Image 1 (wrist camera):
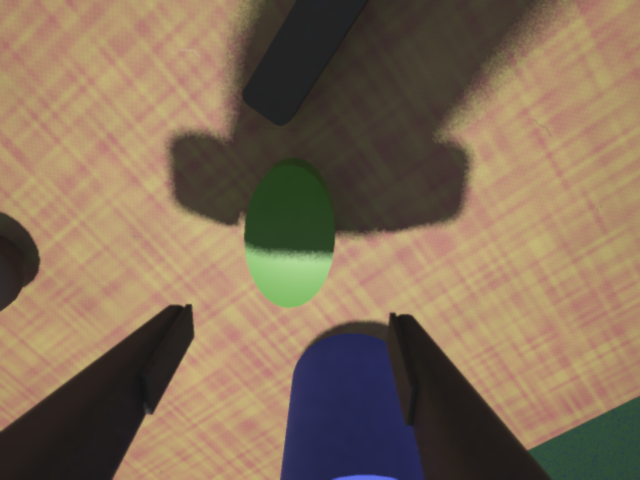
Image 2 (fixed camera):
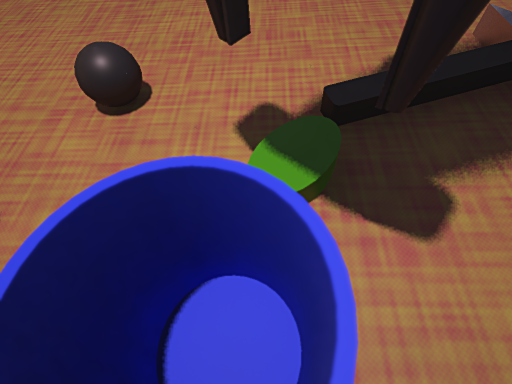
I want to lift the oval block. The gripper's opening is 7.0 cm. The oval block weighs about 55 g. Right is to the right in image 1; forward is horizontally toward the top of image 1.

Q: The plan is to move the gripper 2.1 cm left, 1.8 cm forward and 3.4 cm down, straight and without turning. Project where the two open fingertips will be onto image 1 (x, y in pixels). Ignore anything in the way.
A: (165, 239) and (330, 246)

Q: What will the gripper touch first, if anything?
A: Nothing

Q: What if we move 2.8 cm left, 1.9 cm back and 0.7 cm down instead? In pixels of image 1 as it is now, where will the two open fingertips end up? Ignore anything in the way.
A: (134, 352) and (312, 360)

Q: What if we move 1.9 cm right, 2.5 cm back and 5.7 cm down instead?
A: (269, 305) and (406, 310)

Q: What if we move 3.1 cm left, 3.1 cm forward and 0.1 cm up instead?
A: (89, 240) and (298, 249)

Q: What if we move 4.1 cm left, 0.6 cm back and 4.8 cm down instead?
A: (140, 277) and (287, 283)

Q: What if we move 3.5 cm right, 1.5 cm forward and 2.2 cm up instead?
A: (281, 315) and (517, 325)
